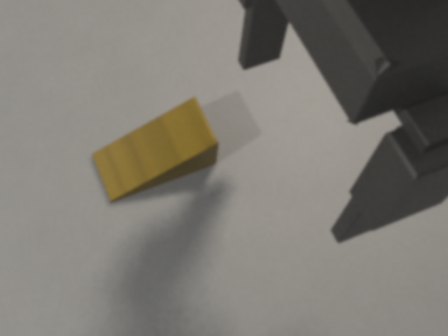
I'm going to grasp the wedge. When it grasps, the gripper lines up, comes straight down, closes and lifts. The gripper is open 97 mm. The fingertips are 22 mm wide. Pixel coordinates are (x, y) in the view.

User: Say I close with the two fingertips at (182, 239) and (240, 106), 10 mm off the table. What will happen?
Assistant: It slips out as the fingers close.
